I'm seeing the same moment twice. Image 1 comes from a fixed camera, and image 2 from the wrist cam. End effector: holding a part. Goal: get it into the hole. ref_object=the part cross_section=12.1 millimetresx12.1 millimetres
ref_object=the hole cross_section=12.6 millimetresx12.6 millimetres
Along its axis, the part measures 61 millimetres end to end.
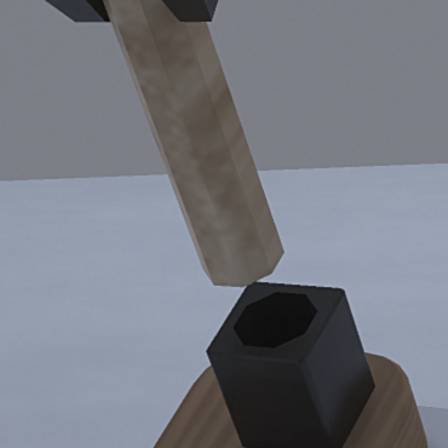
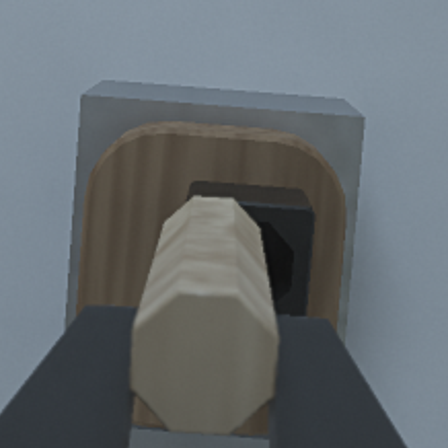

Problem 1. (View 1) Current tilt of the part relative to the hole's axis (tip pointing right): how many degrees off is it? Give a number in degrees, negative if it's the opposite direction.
0
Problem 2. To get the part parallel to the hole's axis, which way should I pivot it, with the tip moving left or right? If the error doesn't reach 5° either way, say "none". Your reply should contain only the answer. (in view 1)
none
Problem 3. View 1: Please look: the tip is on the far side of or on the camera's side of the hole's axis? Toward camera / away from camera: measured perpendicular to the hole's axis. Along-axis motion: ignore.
far side
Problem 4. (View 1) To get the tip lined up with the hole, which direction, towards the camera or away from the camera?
towards
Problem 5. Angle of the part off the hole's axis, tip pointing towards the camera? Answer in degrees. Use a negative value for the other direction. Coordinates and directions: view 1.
0
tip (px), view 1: (244, 262)
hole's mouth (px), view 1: (275, 319)
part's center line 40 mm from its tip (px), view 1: (167, 47)
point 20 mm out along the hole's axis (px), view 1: (239, 218)
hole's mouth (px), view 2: (245, 267)
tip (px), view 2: (210, 244)
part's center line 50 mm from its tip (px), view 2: (205, 333)
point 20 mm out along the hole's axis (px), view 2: (248, 297)
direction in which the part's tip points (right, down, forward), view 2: [0.02, -0.09, 1.00]
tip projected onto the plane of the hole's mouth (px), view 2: (211, 234)
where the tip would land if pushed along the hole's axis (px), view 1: (257, 300)
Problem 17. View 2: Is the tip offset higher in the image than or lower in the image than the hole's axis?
higher
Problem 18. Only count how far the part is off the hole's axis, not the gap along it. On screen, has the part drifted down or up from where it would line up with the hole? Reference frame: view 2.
Up
